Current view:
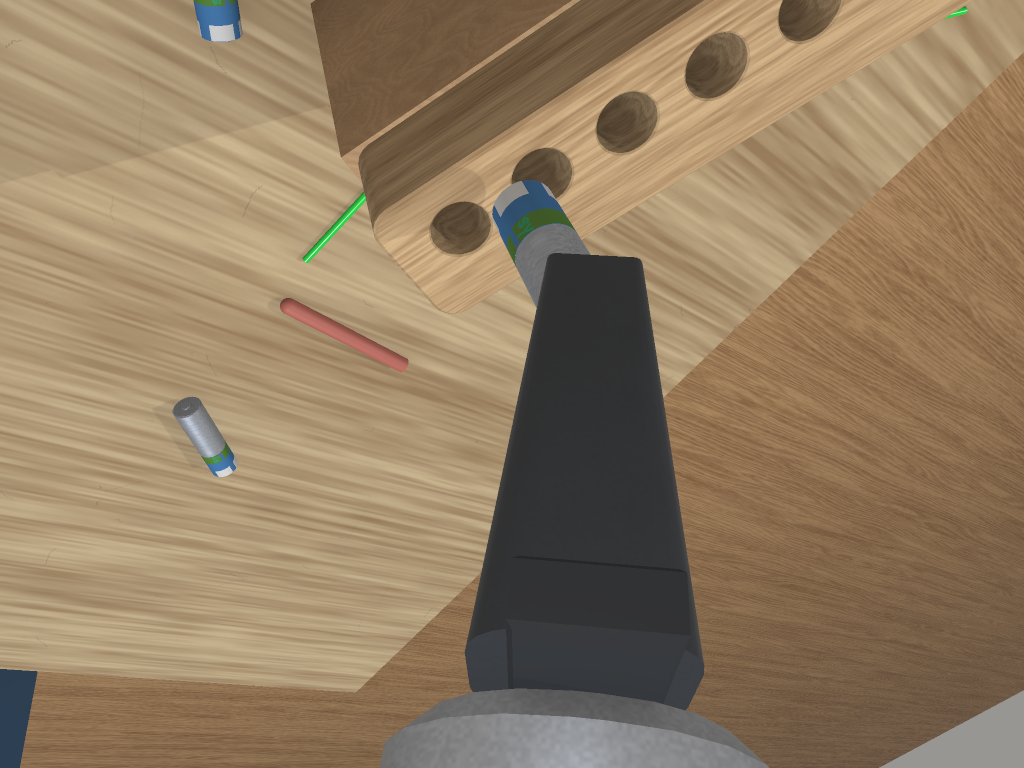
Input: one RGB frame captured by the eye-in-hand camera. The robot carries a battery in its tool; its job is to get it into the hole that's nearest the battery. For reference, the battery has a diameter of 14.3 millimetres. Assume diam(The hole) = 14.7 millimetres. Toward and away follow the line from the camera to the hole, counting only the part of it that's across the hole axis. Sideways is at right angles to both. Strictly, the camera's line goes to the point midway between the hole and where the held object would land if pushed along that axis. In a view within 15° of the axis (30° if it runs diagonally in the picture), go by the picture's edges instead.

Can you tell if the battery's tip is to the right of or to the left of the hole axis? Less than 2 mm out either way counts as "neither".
Left

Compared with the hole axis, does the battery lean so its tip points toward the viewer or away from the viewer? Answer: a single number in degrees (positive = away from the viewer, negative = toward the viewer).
-1

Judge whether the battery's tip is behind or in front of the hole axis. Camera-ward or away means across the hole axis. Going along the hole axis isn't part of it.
In front

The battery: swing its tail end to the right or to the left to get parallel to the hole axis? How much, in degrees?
2 degrees left

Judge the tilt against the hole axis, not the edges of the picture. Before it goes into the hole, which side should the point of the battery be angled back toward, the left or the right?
It should be angled back toward the right.
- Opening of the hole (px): (542, 178)
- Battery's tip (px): (522, 208)
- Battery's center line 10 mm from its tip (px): (536, 233)
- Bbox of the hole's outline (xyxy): [512, 148, 572, 205]
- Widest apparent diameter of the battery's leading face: 65 px
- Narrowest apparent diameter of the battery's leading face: 53 px
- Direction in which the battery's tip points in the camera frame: [-0.29, -0.68, 0.68]
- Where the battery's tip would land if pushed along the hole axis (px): (509, 181)
